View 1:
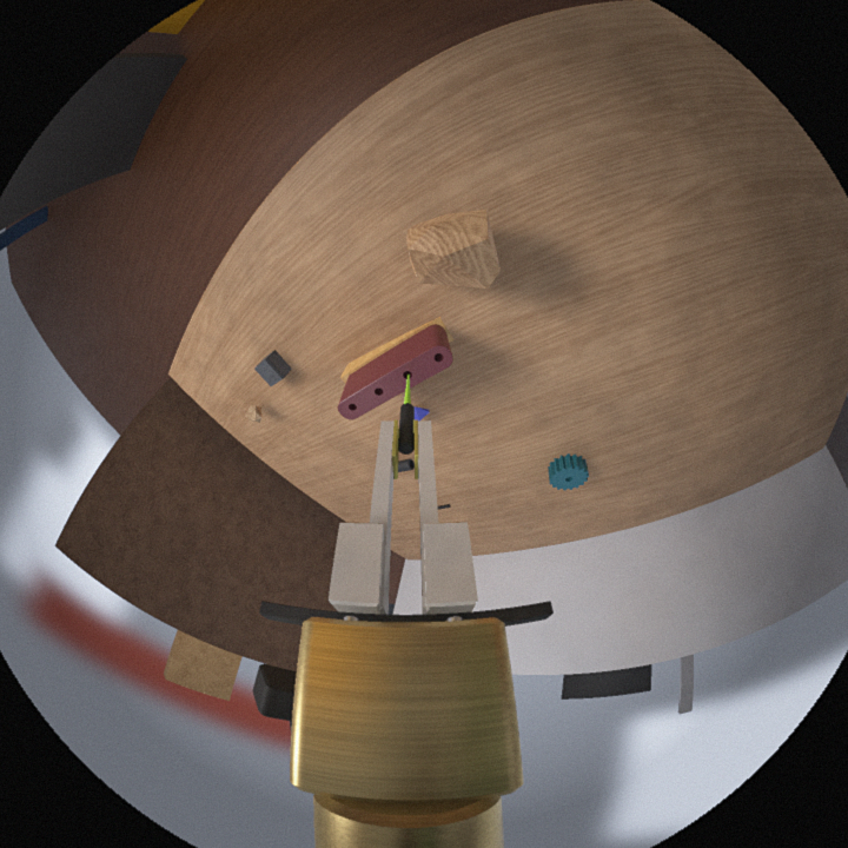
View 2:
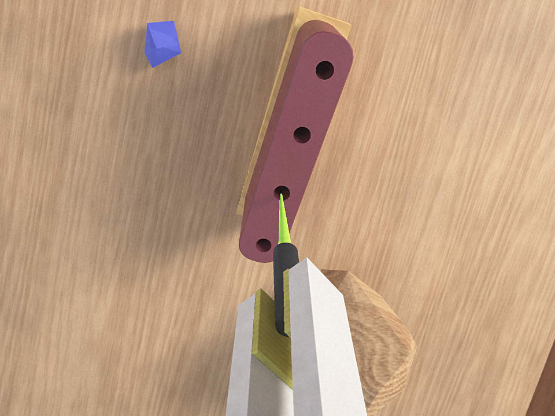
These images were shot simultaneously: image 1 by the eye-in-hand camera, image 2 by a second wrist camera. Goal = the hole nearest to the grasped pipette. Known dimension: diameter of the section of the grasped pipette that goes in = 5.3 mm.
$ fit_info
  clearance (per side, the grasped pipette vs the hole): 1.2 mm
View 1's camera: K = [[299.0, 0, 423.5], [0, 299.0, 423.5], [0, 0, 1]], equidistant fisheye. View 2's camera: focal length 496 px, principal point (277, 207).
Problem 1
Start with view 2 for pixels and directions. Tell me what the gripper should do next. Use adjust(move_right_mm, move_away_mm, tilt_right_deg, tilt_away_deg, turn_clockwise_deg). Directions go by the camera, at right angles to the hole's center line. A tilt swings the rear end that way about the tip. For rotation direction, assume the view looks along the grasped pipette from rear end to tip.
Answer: adjust(0.4, -0.7, -2, -2, 0)
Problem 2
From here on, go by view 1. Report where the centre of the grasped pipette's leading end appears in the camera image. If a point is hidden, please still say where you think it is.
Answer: (408, 374)
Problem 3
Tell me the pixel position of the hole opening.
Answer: (407, 375)
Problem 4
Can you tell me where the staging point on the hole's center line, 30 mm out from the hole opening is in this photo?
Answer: (407, 395)
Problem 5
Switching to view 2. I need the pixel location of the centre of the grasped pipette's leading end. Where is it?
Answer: (280, 194)
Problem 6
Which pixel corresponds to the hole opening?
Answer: (281, 193)
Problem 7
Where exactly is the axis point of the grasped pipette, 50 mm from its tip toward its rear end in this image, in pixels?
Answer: (285, 253)
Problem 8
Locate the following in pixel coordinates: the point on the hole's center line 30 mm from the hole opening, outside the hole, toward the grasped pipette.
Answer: (282, 223)
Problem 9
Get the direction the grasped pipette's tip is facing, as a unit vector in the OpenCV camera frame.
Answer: [-0.03, -0.46, 0.89]
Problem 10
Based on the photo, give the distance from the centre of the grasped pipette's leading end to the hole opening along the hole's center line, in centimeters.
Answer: 0.02 cm
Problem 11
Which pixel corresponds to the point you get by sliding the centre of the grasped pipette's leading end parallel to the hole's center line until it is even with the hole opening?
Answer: (280, 194)
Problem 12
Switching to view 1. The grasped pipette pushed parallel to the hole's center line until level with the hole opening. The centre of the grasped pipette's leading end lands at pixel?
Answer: (408, 374)
